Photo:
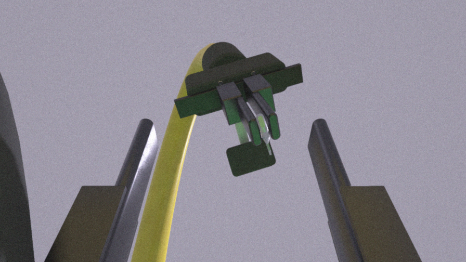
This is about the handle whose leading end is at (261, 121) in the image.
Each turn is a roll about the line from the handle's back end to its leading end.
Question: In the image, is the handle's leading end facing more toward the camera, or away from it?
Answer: Toward
